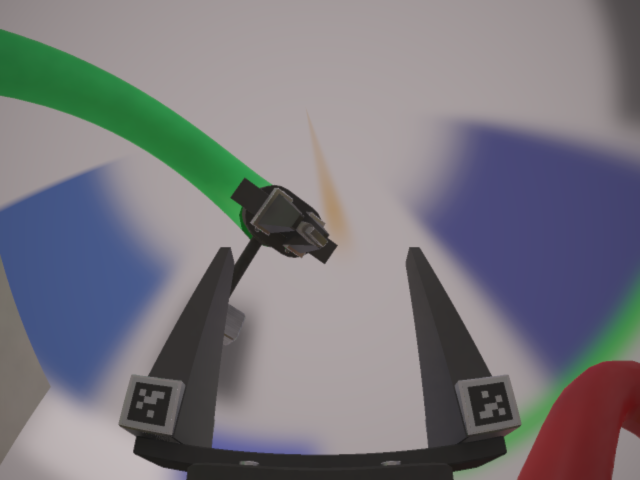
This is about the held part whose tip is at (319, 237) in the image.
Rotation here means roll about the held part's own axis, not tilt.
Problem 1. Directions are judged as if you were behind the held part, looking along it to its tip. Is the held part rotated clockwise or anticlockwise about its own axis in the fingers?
Anticlockwise
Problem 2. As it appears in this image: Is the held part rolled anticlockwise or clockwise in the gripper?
Clockwise
